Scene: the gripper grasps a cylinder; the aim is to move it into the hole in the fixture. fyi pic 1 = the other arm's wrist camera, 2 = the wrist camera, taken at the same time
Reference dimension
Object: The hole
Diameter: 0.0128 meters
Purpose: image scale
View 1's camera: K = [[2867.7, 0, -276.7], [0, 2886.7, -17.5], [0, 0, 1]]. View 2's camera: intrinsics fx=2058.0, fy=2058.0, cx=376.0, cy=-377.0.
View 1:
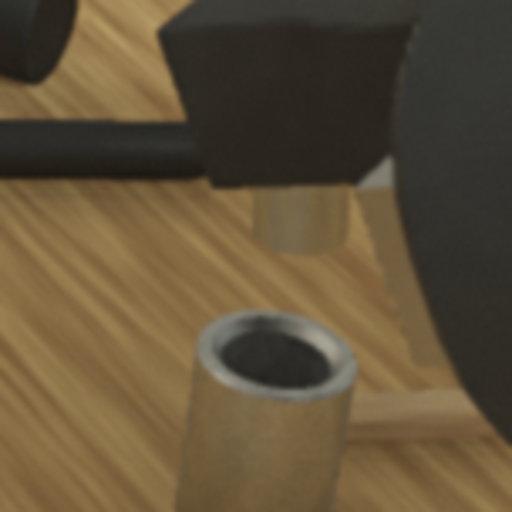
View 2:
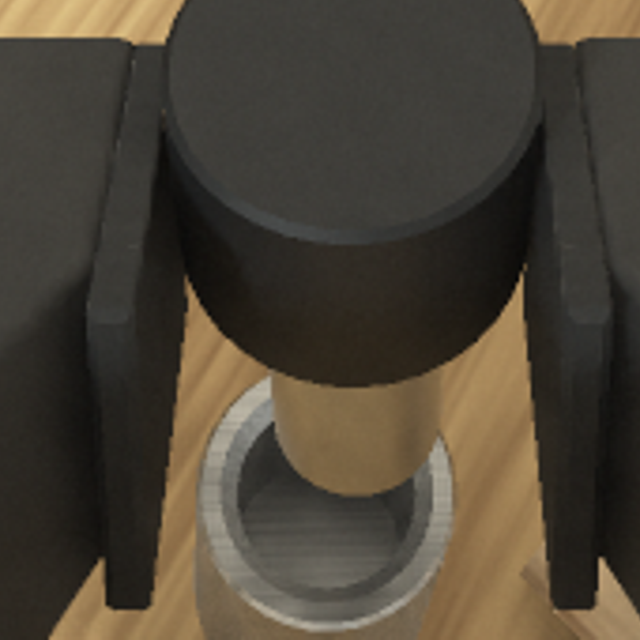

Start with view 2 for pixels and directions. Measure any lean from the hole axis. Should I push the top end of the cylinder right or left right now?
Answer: Right
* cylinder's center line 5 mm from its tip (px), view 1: (301, 192)
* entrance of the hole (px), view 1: (277, 352)
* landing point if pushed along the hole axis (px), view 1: (282, 348)
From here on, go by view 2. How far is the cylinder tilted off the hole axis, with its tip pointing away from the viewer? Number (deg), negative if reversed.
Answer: -5
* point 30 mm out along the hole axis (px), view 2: (354, 329)
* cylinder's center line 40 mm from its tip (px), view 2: (352, 68)
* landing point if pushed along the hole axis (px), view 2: (342, 489)
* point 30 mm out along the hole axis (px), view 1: (311, 127)
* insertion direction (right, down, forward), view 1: [-0.04, 0.89, 0.45]
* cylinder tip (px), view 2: (357, 411)
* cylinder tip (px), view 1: (300, 230)
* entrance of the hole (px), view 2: (327, 488)
